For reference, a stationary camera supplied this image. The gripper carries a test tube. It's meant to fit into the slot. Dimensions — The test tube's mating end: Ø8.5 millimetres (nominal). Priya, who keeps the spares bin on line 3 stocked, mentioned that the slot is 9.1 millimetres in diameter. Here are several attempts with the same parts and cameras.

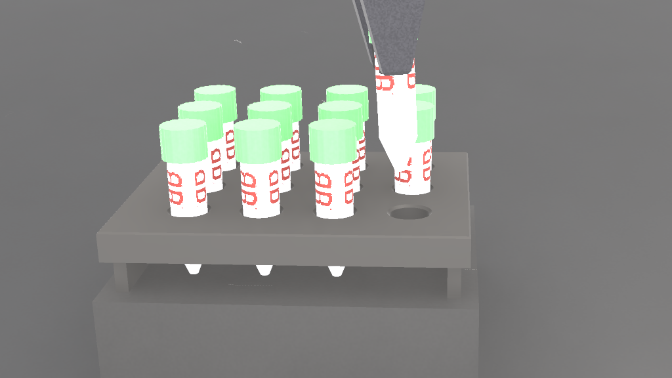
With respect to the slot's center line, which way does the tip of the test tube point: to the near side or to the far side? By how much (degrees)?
6° to the near side

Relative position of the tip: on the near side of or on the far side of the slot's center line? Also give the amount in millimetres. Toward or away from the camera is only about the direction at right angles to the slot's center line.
2 mm to the near side

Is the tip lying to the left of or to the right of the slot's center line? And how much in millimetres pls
2 mm left

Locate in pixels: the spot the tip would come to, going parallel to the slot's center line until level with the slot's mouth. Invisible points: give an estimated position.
(400, 214)

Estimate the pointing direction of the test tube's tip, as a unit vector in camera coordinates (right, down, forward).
[0.06, 0.97, 0.23]

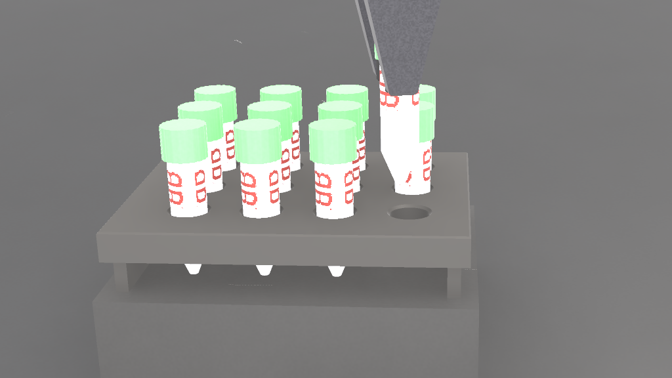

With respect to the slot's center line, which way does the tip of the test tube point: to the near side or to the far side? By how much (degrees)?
0°

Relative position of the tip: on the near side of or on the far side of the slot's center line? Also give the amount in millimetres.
0 mm

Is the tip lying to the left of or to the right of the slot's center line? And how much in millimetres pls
2 mm left

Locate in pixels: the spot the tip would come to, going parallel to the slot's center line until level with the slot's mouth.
(400, 212)

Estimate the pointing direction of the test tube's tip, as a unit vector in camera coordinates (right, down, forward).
[0.03, 0.95, 0.32]

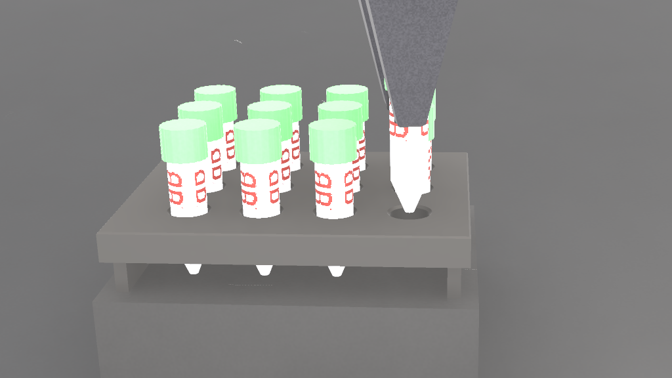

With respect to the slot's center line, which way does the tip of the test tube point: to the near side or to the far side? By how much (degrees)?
0°

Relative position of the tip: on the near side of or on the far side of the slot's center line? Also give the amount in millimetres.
0 mm

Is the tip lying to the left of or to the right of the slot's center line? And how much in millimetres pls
0 mm

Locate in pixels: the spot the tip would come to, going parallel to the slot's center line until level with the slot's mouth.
(409, 211)

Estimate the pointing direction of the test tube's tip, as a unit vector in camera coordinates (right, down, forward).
[0.03, 0.95, 0.32]

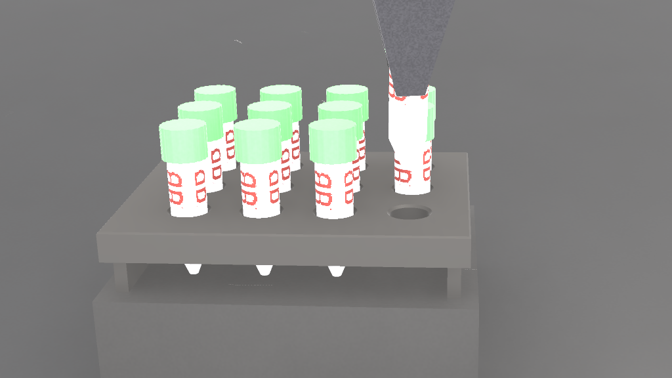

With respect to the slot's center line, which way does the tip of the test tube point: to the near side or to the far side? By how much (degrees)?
12° to the far side

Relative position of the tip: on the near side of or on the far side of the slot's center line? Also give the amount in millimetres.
2 mm to the far side

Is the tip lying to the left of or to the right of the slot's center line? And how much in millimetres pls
1 mm left

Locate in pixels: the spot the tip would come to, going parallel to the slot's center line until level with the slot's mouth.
(407, 208)

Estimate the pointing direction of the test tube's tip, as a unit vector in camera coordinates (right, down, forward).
[0.01, 0.86, 0.52]

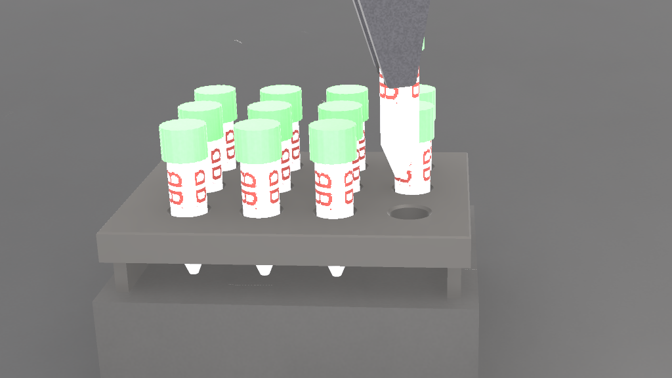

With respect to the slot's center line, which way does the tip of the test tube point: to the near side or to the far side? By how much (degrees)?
1° to the near side

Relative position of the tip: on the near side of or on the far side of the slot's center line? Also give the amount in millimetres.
2 mm to the near side

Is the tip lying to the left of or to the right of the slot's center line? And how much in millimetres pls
2 mm left

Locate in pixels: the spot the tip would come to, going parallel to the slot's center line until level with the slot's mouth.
(400, 214)

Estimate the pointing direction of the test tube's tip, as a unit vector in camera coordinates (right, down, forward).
[0.02, 0.95, 0.31]
